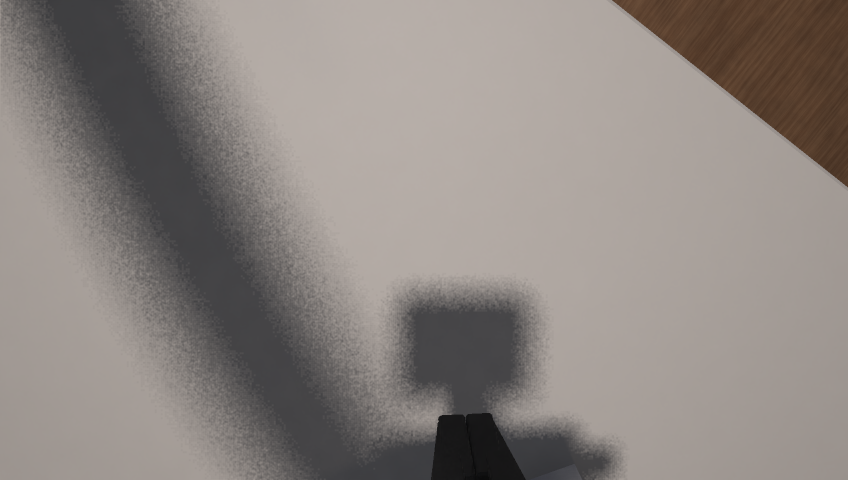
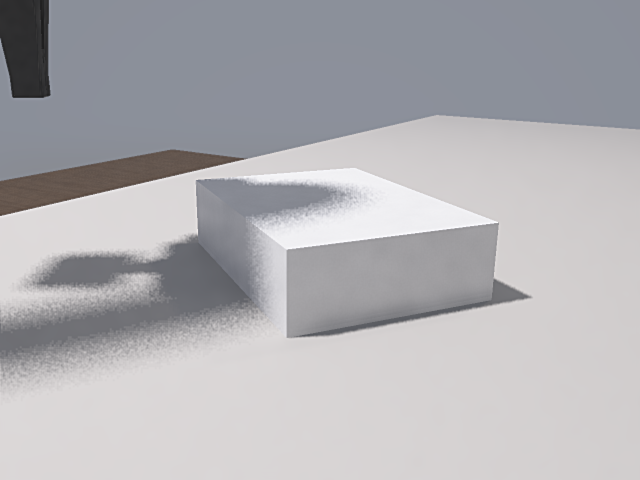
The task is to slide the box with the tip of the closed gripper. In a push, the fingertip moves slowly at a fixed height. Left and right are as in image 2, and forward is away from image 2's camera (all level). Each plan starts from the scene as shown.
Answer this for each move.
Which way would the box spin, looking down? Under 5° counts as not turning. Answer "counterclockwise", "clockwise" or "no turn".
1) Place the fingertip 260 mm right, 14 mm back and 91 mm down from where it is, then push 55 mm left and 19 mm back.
clockwise
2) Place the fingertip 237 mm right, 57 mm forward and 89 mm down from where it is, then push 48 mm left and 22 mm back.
no turn
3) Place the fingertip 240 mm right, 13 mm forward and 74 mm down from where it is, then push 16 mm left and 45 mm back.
clockwise
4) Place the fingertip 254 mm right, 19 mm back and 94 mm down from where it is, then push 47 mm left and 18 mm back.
clockwise
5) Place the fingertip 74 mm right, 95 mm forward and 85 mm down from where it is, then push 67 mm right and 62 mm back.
no turn
